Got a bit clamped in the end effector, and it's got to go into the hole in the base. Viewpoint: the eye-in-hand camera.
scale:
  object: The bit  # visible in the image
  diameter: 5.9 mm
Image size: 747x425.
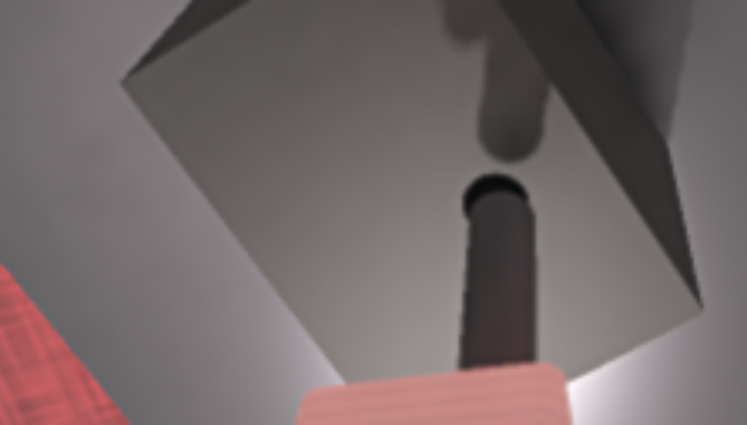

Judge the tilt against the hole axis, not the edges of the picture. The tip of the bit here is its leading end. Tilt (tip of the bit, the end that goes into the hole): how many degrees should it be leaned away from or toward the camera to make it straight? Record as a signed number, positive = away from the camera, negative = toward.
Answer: 6°
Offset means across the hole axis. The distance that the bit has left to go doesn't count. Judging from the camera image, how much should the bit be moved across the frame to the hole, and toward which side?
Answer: 1 mm toward the left
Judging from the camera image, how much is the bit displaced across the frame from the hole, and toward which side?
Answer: 1 mm toward the right
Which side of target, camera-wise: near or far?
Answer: Near.
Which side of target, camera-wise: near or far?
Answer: Near.
